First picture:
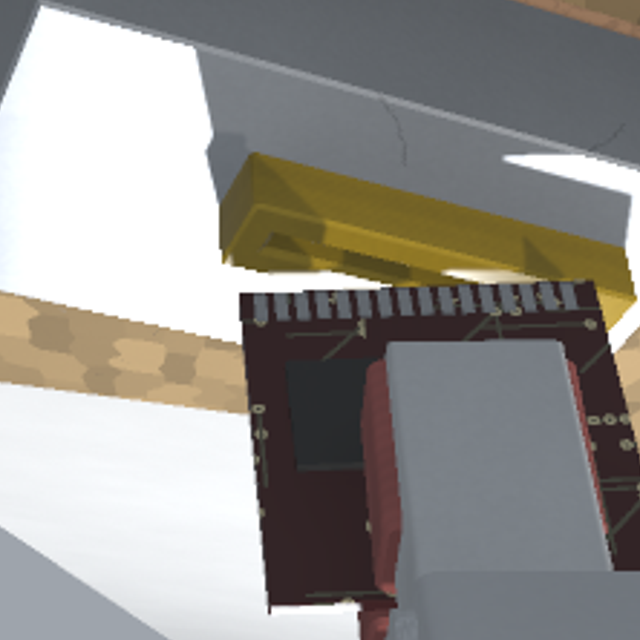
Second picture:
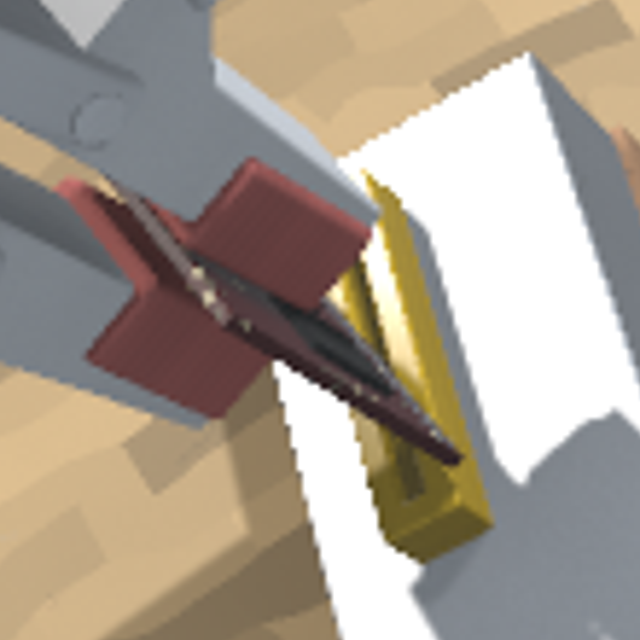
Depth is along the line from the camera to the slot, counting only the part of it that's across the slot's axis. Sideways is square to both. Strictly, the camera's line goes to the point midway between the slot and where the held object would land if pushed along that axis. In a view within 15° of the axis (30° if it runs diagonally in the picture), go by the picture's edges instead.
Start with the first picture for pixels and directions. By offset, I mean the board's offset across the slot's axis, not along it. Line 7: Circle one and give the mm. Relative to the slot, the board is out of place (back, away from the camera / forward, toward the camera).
Forward, toward the camera, 1.1 mm
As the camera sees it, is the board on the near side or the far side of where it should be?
the near side
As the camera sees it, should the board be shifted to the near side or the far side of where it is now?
the far side
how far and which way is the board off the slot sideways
1.8 mm left
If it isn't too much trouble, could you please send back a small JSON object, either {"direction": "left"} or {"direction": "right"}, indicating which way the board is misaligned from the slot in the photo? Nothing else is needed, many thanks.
{"direction": "left"}
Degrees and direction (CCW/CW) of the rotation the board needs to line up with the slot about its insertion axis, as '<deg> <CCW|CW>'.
21 CW
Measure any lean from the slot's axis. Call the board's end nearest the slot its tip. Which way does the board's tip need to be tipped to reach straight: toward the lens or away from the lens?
Toward the lens, by 2°.
